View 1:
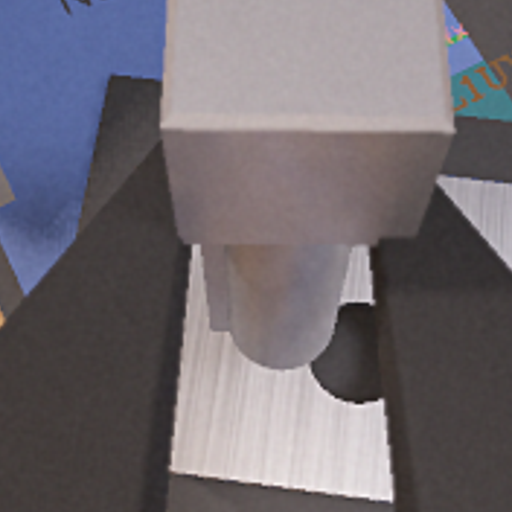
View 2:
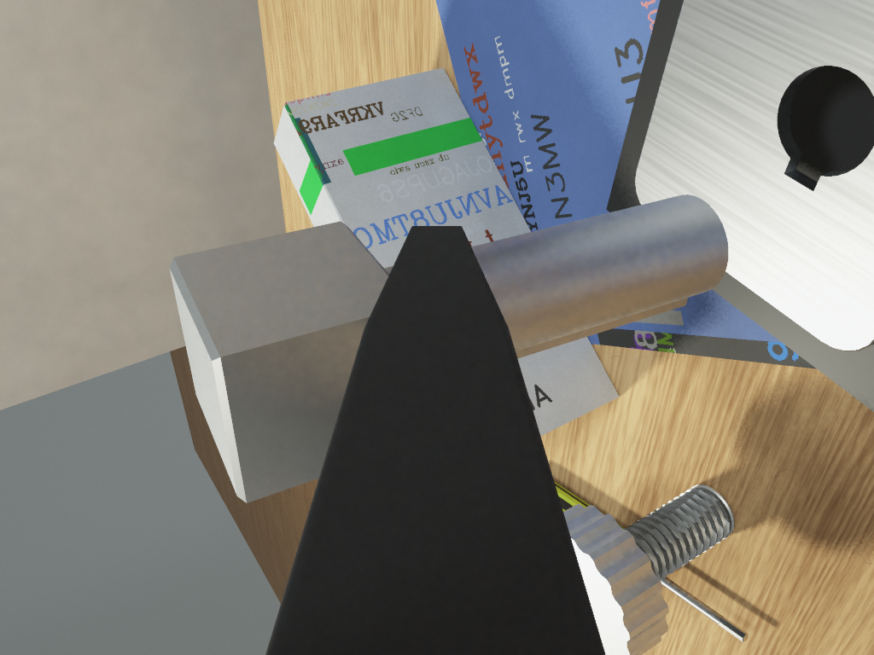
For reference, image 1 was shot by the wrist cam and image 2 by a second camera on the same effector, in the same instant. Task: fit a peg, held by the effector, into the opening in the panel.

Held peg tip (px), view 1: (281, 318)
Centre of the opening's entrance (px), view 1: (358, 351)
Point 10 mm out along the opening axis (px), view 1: (362, 342)
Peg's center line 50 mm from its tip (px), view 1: (290, 200)
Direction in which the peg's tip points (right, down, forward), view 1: [-0.02, 0.44, 0.90]
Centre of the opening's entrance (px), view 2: (825, 122)
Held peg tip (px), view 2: (690, 244)
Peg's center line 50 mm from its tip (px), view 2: (465, 307)
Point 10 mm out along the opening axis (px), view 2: (793, 133)
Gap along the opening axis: 35.2 mm
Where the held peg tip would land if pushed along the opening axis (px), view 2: (804, 197)
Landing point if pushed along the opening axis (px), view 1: (281, 354)
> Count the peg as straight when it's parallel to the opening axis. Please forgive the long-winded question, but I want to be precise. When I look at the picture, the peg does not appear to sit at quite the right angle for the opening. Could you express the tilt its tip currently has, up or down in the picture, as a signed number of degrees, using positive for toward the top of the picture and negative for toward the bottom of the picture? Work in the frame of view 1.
-6.0°
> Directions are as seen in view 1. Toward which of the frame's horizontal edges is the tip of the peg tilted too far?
Toward the bottom edge
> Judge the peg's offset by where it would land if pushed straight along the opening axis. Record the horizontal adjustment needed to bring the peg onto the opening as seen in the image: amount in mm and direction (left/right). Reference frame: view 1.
16.6 mm right
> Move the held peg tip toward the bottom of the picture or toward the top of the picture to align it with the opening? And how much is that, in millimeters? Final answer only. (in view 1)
Up, 0.6 mm
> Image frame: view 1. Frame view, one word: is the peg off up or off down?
down
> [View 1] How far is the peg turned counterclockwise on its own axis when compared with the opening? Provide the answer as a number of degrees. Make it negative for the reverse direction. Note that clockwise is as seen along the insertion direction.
+7.4
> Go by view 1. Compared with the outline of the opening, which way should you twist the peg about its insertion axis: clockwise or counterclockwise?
Twist it clockwise.
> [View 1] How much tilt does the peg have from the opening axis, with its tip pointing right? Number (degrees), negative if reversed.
-1.4
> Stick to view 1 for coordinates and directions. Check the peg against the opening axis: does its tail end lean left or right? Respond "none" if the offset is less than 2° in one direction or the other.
none
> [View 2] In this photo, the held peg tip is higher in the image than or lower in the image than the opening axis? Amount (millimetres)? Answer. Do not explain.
Lower, 13.2 mm
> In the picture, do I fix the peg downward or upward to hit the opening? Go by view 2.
Fix it upward in the picture.
